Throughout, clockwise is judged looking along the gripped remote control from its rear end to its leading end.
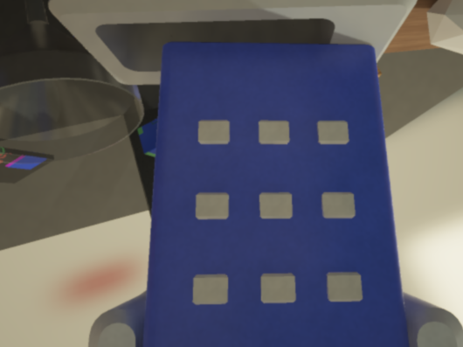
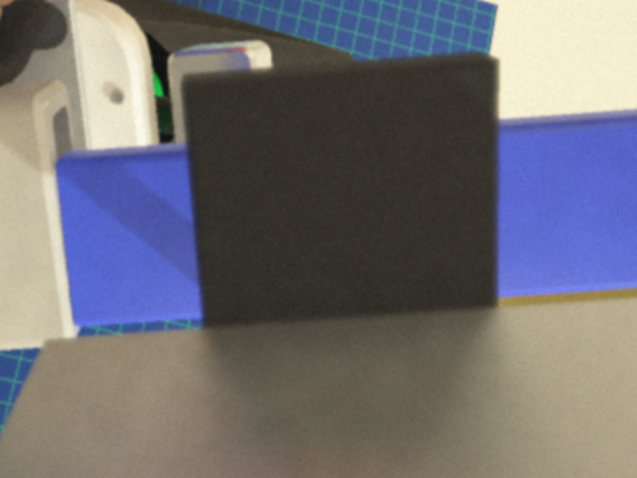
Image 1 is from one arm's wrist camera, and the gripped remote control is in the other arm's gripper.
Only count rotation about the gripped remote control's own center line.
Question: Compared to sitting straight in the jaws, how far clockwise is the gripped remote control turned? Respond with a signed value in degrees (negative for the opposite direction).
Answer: 4

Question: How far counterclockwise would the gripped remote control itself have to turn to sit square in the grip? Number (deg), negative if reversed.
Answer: 4
